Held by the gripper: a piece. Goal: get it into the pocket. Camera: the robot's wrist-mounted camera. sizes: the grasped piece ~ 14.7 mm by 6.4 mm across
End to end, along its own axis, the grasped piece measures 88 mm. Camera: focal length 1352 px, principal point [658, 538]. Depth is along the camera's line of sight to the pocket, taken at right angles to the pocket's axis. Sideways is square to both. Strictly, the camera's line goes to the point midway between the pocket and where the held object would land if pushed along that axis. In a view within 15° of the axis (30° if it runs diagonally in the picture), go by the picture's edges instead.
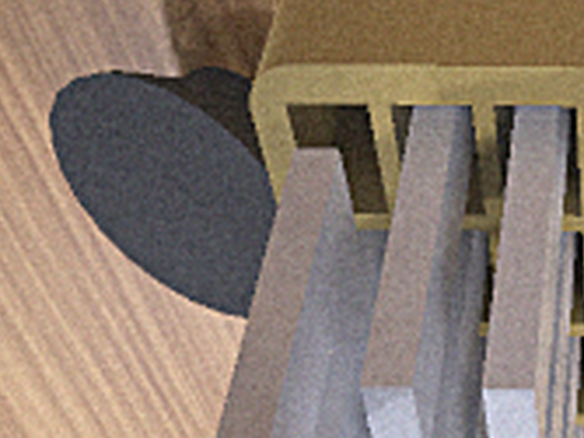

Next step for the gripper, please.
It's lined up and straight, so slide it straight in.
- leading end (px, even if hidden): [327, 188]
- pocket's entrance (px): [339, 160]
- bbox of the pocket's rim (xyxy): [284, 103, 389, 214]
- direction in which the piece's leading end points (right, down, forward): [0.01, -0.80, 0.59]
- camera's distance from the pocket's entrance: 21.8 cm
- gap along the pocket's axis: 9 mm
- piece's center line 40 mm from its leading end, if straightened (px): [278, 391]
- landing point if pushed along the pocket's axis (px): [336, 150]
